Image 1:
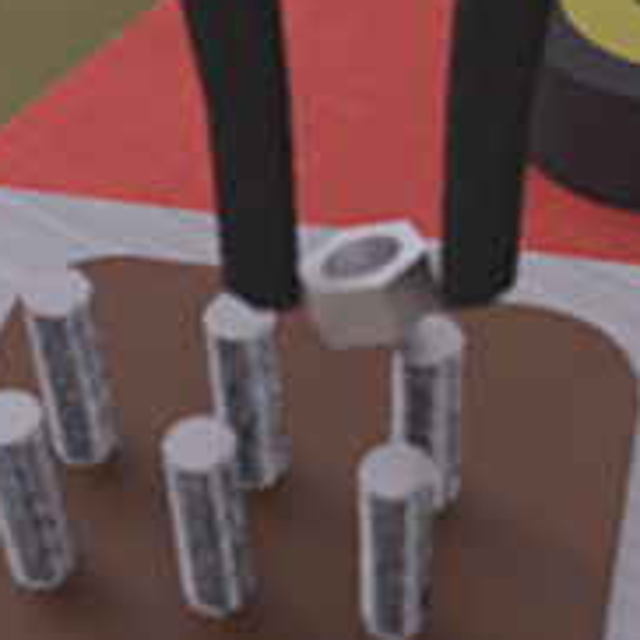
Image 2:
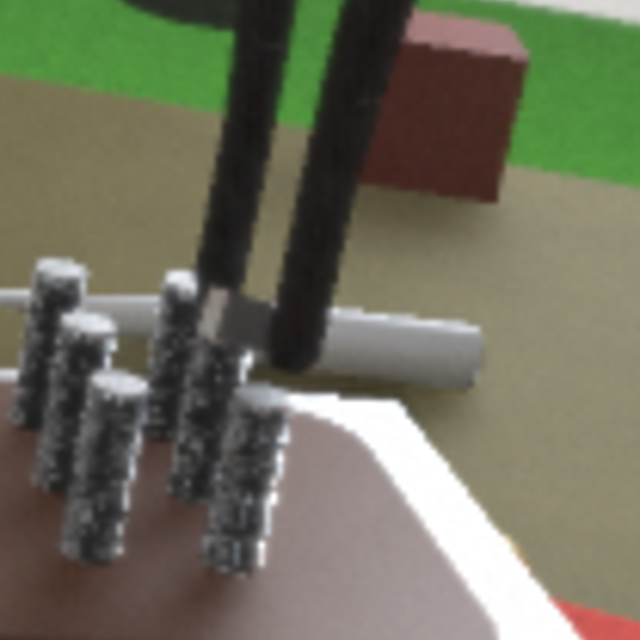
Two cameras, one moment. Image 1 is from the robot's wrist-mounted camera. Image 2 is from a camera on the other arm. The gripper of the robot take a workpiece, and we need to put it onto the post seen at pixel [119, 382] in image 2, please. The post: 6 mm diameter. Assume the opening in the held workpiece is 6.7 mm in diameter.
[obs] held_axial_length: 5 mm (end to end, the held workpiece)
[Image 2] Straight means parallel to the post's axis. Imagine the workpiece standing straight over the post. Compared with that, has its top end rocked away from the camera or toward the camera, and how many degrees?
Away from the camera, 20 degrees.
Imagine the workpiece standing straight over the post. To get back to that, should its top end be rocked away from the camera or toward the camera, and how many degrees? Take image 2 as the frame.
Toward the camera, 20 degrees.
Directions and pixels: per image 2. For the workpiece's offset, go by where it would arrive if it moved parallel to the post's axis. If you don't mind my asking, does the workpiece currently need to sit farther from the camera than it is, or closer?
closer
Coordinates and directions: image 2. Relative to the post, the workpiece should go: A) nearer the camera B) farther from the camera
A
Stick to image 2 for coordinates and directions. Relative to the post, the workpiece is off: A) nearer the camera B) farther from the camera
B
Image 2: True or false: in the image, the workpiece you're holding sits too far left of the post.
False
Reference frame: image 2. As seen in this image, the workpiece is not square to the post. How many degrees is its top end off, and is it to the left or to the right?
6 degrees, to the right
